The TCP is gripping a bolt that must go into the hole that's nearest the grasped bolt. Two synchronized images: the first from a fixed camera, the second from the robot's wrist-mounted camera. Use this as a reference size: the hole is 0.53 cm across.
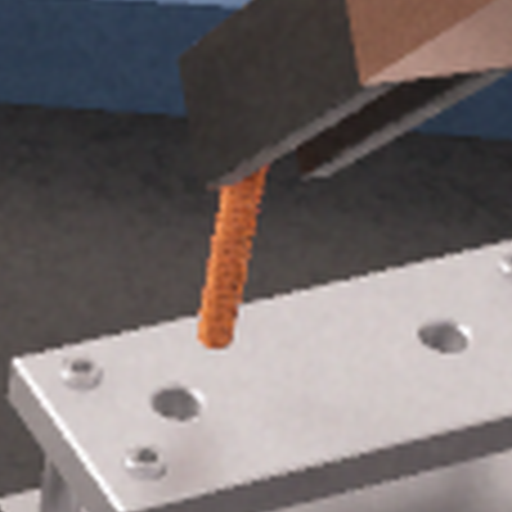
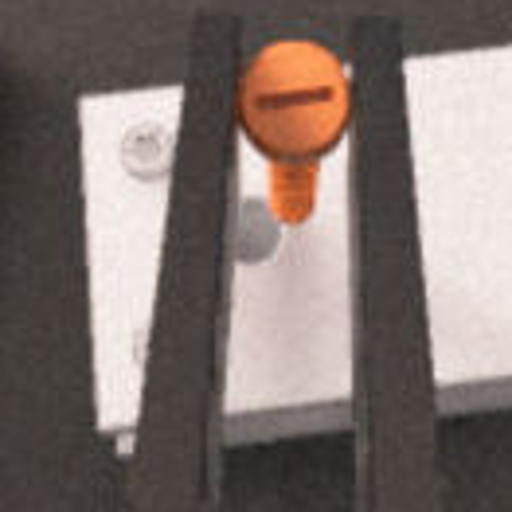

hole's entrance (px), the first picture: (177, 401)
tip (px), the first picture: (214, 339)
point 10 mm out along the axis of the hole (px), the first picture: (190, 328)
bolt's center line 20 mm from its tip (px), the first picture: (243, 185)
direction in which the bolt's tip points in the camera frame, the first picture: [-0.01, 0.71, 0.70]
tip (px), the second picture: (292, 200)
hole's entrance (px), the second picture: (250, 229)
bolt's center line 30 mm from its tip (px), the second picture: (294, 108)
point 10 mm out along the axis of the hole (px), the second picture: (249, 205)
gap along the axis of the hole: 7.2 mm
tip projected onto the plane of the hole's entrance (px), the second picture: (292, 217)
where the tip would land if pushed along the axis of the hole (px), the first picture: (204, 391)

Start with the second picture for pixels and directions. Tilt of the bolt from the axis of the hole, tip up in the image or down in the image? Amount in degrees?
0°

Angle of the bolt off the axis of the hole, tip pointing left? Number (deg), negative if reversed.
0

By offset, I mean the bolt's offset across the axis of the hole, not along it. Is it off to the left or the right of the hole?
right

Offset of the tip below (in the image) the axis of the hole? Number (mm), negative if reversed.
-1.0

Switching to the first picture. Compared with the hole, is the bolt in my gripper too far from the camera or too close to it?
It's too far from the camera.

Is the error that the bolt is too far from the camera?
Yes
